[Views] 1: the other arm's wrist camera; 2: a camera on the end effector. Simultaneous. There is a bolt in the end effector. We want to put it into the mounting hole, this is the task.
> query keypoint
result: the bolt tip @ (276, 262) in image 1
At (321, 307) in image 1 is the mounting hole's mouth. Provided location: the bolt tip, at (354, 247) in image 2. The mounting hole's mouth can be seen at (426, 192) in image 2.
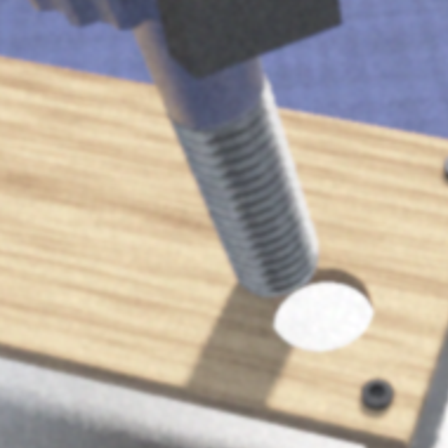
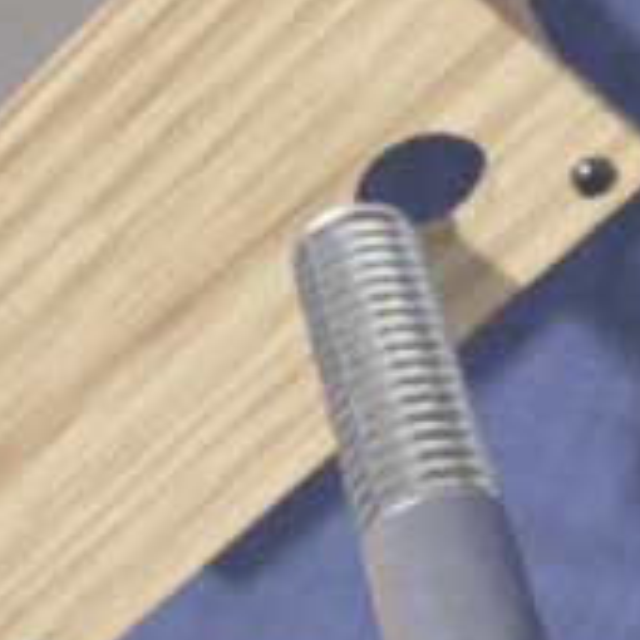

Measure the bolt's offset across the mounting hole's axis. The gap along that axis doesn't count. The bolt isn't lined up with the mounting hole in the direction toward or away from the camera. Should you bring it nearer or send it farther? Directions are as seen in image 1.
Nearer

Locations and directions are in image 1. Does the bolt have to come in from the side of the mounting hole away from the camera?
Yes

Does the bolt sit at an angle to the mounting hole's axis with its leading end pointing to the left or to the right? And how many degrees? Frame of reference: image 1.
Right, 5°

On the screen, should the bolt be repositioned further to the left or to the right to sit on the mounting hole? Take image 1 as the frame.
It should be repositioned further to the right.

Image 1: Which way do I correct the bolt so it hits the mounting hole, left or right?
right

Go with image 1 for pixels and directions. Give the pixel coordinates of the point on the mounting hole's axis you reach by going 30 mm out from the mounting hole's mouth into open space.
(297, 149)

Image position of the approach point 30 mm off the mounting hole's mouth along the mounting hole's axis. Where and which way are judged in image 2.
(517, 418)

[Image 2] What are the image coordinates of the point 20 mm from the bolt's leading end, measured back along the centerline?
(401, 415)

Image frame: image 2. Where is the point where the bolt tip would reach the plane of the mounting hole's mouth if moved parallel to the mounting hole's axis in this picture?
(347, 225)

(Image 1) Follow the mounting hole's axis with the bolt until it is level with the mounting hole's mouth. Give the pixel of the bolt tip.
(279, 277)
